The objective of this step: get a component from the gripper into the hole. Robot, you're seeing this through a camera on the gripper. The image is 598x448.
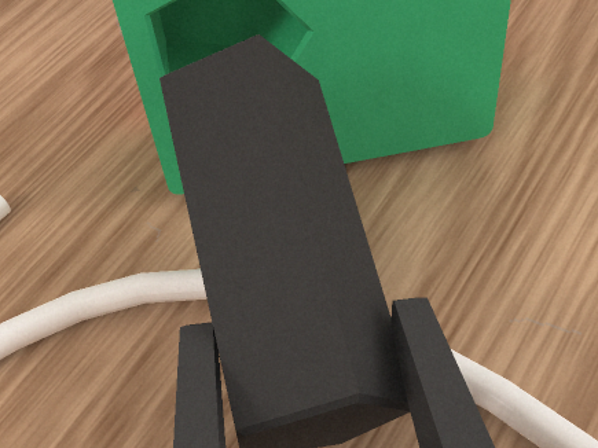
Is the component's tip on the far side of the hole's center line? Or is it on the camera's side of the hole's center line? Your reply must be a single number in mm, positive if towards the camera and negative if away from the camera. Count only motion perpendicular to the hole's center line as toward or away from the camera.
0.0
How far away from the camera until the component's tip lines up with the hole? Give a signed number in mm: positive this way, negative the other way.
0.0
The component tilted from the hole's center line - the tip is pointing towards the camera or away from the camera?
towards
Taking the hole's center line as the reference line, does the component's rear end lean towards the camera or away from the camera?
away
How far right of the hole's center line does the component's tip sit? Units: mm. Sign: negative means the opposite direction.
-0.2
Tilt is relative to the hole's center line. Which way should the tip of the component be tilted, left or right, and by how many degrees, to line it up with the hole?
Right, 4 degrees
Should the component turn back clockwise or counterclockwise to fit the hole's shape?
counterclockwise
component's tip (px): (233, 92)
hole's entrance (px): (226, 49)
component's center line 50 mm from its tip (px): (292, 321)
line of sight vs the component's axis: 53°
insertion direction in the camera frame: [-0.11, -0.79, 0.61]
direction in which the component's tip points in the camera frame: [-0.21, -0.92, 0.34]
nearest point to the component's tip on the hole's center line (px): (234, 92)
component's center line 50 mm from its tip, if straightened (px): (266, 280)
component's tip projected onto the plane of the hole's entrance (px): (226, 49)
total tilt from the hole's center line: 18°
